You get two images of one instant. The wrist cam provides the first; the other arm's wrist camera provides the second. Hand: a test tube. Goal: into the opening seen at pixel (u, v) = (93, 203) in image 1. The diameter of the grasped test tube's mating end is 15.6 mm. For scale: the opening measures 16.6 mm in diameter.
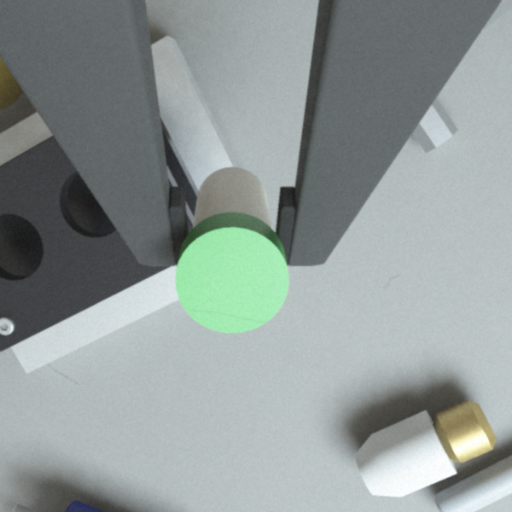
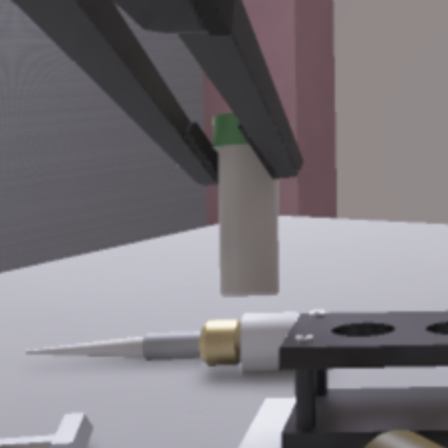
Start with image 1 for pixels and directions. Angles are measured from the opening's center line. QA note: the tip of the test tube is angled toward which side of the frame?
Left

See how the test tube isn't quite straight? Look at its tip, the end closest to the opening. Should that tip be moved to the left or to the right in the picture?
Right

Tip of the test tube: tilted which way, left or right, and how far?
7° to the left

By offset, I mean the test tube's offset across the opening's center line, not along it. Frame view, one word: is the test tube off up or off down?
up

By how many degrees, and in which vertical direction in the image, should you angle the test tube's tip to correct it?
10° down

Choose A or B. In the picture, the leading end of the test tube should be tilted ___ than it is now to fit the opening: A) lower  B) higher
A

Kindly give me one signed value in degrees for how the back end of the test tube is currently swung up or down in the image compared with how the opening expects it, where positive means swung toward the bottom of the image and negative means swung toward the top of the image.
+10°

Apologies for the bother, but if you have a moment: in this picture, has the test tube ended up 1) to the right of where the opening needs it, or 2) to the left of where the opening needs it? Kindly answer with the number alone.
1

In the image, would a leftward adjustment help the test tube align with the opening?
Yes
